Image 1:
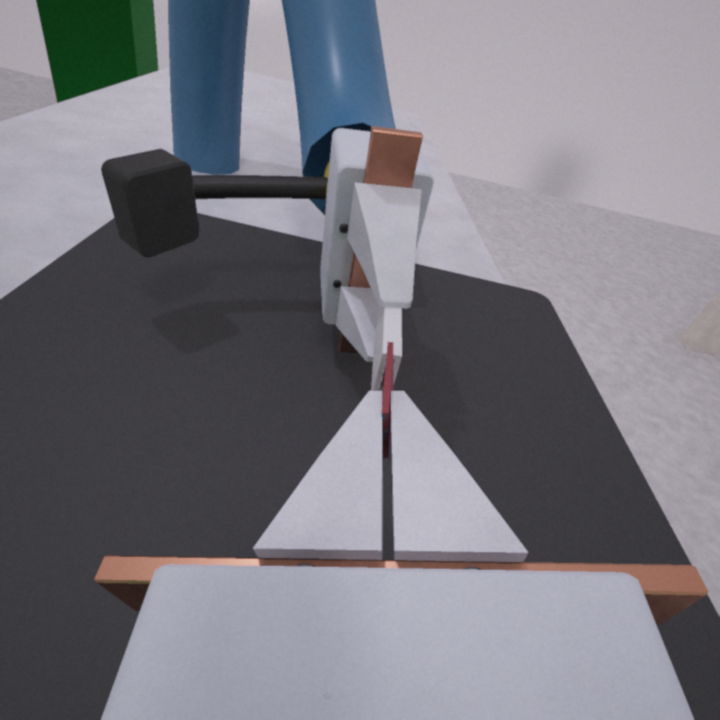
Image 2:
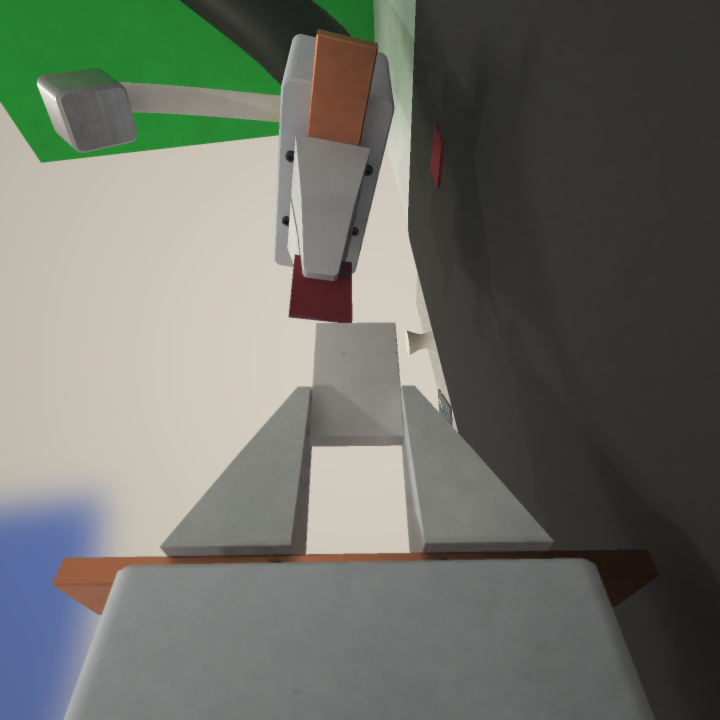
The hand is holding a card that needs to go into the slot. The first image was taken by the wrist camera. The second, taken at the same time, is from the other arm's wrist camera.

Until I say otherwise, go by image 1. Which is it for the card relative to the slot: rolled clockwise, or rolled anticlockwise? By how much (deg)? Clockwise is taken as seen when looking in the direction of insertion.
anticlockwise, 11°
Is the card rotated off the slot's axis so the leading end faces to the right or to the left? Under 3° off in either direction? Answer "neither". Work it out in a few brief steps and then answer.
Leading end at (390, 366)
30 mm back along its center line: (385, 432)
If it were straight, that would be at (389, 432)
The difference has a component of 3.3 px to the left
At about 3.16 px/mm, that's 3.3 / 3.16 = 1.0 mm
Its rear end leans asin(1.0 / 30) = 2° that way, so its leading end points to the right
=> neither
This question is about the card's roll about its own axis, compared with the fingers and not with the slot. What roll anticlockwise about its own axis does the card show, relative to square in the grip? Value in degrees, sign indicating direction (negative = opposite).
0
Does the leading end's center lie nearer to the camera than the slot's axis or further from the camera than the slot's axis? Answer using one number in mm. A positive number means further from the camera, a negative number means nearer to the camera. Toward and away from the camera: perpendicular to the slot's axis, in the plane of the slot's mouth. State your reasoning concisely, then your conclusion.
Image 1: leading end at (390, 366), slot at (385, 381)
Image 2: leading end at (320, 319), slot at (355, 329)
Let g be the gap along the axis, d the offset away from image 1's camera, and s the offset to the right in image 1
s ≈ 1.9 mm
In image 1 it looks -5.6 mm out along the axis: 0.73 g + 0.69 d - 0.01 s = -5.6
In image 2 it looks -13.2 mm across the axis (right is positive): 0.99 d - 0.16 s = -13.2
Solving: g = 4.7 mm, d = -13.0 mm
=> -13.0
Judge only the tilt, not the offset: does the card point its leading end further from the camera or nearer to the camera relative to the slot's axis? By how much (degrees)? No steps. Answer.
0°
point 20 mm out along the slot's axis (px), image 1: (383, 421)
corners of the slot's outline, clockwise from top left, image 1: (387, 358), (394, 359), (383, 401), (376, 400)
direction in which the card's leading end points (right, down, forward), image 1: [0.10, -0.69, 0.72]
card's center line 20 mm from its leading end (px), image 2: (322, 280)
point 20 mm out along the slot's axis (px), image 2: (355, 290)
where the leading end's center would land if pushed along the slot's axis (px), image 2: (320, 329)
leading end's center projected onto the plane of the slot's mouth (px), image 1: (390, 357)
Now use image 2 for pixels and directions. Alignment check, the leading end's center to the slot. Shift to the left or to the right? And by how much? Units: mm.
right, 13.2 mm
